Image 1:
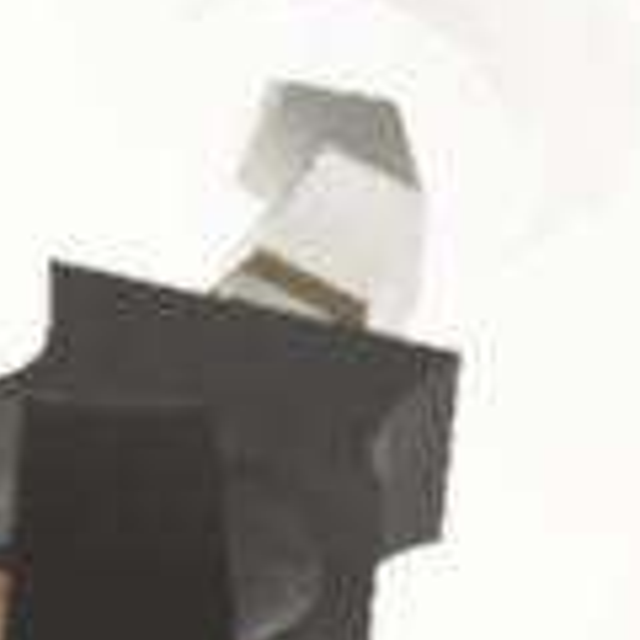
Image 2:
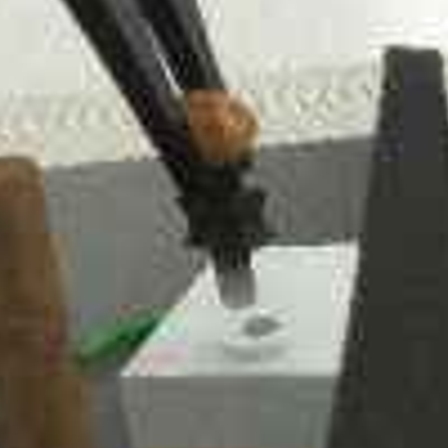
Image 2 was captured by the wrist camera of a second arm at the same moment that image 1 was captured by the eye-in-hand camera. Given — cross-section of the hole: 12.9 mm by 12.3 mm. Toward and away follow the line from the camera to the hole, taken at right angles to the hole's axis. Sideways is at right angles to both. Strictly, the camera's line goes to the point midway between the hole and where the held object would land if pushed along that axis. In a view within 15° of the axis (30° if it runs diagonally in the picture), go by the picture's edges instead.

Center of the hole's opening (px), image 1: (329, 168)
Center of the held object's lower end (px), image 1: (351, 232)
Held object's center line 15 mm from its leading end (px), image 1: (269, 361)
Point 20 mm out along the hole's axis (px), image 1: (223, 345)
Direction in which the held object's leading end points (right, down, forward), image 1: [0.35, -0.50, 0.79]
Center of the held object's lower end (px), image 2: (241, 301)
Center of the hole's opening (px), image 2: (259, 326)
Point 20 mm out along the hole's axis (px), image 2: (248, 262)
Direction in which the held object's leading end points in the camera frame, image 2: [0.12, 0.94, 0.31]
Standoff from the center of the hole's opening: 8.2 mm
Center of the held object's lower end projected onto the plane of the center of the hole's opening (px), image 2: (246, 327)
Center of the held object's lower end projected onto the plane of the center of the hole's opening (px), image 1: (391, 162)
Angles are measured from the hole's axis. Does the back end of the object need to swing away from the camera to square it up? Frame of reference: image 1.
Yes
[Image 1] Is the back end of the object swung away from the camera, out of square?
No
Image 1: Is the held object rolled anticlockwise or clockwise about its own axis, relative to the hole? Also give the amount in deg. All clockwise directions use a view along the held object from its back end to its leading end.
19° clockwise
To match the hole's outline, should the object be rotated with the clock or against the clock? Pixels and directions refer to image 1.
against
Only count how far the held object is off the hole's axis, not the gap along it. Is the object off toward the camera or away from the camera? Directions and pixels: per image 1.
toward the camera
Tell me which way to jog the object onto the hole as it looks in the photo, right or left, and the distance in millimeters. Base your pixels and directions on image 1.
Left, 3.0 millimeters
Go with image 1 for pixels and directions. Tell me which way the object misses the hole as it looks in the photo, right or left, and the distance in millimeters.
Right, 3.0 millimeters
